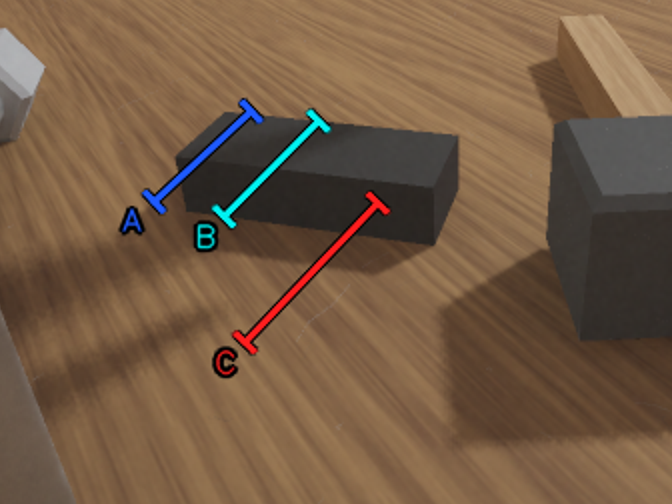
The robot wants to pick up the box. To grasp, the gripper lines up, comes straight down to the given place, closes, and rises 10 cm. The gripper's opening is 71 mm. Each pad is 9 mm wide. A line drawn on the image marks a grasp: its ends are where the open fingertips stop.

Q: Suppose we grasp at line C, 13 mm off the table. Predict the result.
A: A finger hits the box on the way in.
